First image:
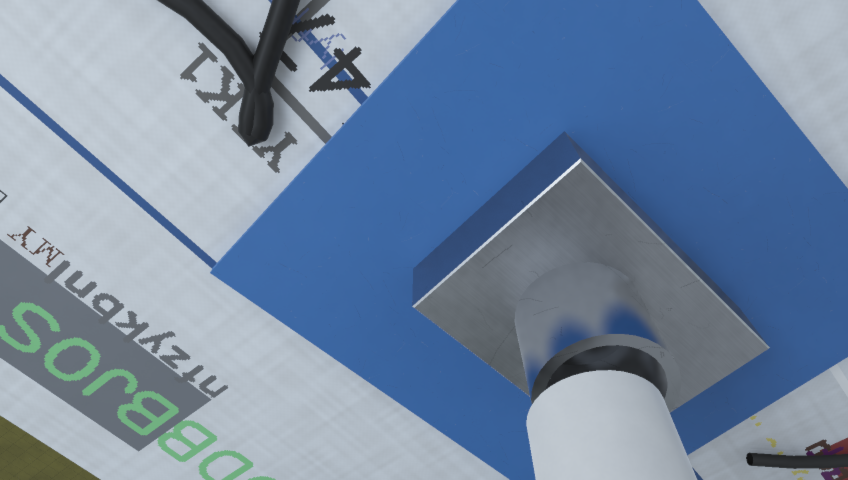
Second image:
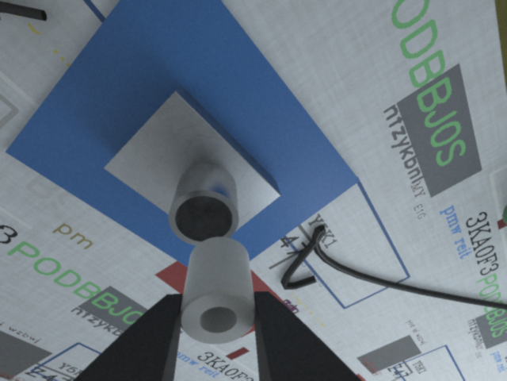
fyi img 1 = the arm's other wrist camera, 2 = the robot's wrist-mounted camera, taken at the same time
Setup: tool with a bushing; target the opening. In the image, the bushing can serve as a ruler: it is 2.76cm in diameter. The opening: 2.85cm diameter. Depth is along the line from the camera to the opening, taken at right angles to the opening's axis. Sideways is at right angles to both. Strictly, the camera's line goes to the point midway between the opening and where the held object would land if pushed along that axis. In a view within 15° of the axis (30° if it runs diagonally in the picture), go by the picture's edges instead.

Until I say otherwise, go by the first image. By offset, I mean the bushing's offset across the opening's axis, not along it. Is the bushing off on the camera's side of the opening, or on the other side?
the camera's side
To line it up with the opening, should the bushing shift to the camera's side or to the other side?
the other side
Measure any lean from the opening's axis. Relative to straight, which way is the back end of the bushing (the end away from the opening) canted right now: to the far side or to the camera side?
Far side
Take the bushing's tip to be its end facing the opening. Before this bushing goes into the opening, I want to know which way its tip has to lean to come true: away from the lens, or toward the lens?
Away from the lens
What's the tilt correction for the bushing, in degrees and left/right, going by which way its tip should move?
2° left
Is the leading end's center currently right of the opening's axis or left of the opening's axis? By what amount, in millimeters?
3.9 mm left
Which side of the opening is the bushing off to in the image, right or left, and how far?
Left, 3.9 mm
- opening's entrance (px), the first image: (605, 393)
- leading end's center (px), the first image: (595, 418)
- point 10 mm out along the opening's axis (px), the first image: (617, 425)
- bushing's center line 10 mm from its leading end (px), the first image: (607, 461)
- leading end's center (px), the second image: (219, 261)
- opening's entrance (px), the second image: (204, 220)
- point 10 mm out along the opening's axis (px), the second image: (202, 232)
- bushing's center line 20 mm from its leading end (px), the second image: (218, 294)
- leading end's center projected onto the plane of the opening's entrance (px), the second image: (220, 236)
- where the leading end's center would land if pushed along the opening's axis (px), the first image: (575, 359)
